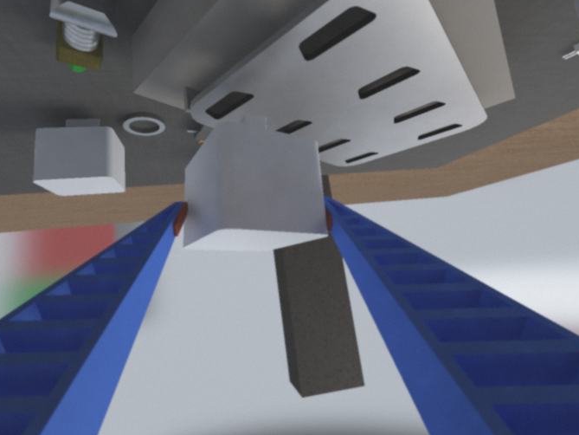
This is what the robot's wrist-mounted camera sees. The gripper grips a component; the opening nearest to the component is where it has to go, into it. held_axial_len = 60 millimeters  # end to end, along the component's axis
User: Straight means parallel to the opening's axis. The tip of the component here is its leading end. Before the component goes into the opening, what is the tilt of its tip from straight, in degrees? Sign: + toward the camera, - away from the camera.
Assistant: -5°
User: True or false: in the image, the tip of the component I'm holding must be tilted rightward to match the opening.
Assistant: False
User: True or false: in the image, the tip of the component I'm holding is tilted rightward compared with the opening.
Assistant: True
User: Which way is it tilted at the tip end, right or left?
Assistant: right
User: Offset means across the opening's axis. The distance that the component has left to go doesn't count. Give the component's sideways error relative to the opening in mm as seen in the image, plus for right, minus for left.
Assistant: +8.1 mm
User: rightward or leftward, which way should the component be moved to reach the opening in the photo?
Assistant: leftward
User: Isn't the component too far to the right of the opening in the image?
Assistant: Yes
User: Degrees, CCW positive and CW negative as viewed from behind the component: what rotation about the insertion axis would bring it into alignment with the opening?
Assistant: -18°
